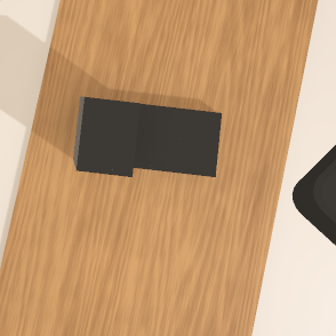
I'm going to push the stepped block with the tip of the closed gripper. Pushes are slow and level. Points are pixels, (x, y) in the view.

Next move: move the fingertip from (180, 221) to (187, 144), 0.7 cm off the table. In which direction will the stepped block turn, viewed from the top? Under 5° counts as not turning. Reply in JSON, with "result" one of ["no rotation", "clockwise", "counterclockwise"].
{"result": "counterclockwise"}
